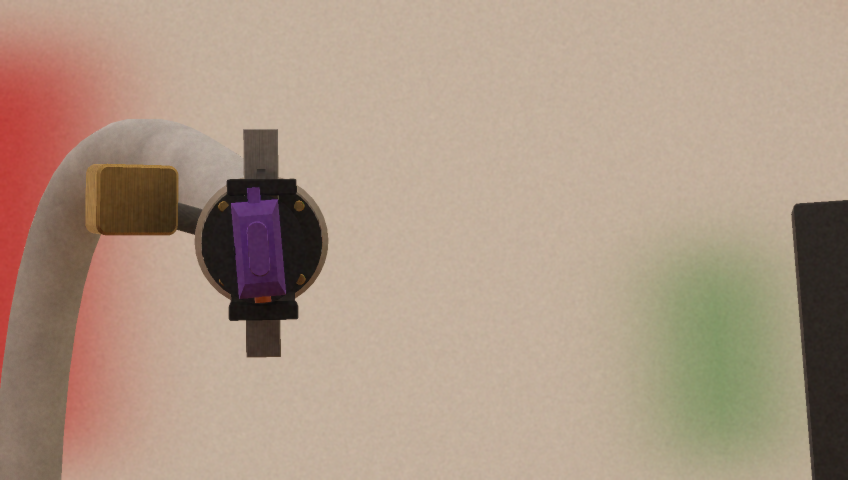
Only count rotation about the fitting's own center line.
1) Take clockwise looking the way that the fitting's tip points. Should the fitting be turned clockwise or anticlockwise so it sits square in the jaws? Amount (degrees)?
Anticlockwise, 4.2°
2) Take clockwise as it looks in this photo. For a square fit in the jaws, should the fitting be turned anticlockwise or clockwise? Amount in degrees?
Clockwise, 4.2°
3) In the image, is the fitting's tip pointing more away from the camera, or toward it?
Toward
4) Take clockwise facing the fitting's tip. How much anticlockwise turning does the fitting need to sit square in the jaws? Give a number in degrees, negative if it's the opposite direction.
-4.2
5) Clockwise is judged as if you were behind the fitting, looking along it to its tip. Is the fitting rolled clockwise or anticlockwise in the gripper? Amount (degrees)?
Clockwise, 4.2°
